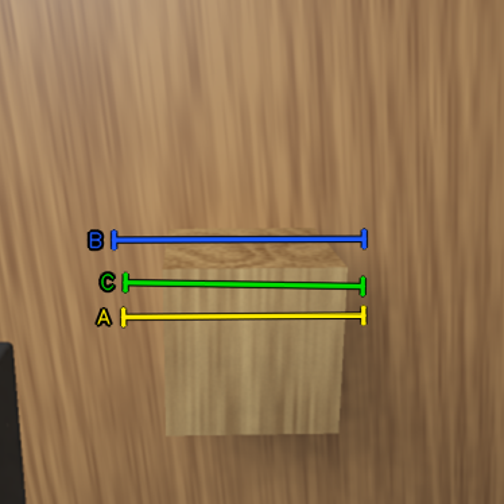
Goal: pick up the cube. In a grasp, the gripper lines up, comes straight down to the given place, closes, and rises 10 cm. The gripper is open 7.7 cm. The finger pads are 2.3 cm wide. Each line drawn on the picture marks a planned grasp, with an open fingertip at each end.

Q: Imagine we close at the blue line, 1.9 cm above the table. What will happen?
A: It's held firmly, and lifts cleanly.
